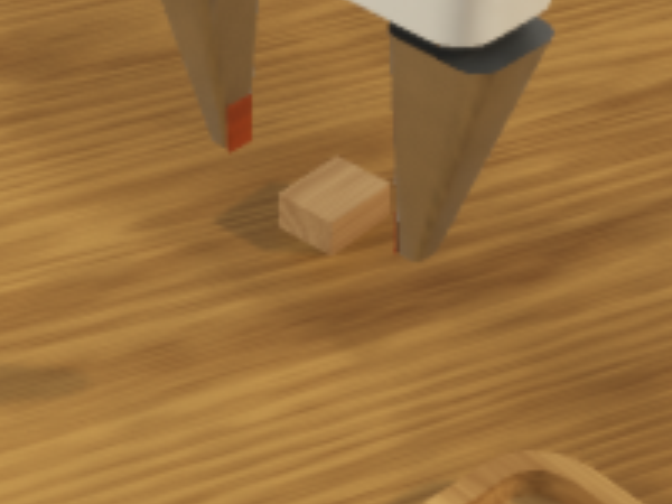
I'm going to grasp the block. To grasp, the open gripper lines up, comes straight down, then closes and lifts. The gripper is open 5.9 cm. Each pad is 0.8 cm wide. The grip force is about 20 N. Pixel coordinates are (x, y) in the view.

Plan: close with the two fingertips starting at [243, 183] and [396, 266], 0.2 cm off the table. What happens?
It's held firmly, and lifts cleanly.
